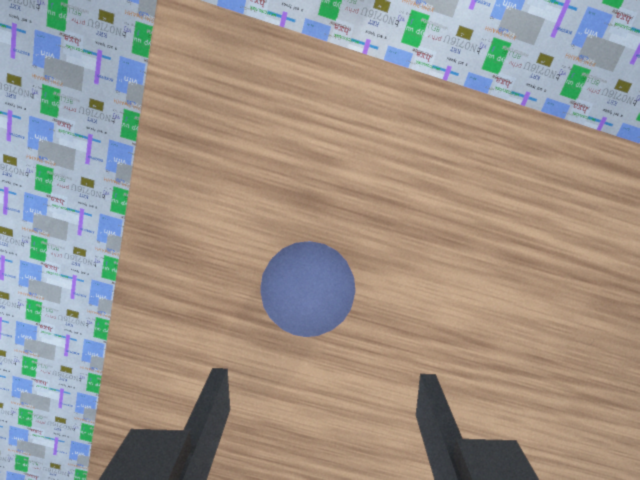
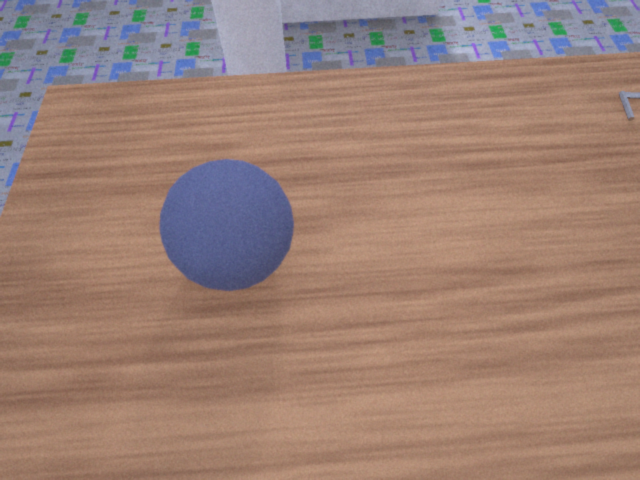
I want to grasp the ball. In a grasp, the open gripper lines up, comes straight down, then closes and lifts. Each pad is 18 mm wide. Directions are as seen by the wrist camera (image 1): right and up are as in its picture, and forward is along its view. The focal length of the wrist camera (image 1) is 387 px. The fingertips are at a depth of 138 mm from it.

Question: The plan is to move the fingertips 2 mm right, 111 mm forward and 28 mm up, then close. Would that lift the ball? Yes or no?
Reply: No
